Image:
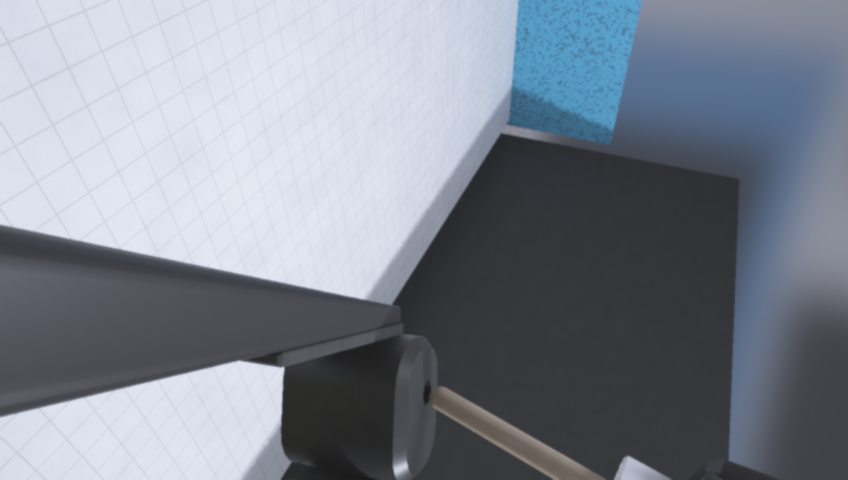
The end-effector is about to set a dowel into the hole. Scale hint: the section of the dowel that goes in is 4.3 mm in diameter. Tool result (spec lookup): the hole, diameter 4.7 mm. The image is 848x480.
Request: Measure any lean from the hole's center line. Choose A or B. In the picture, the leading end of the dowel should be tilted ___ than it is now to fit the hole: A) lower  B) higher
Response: A
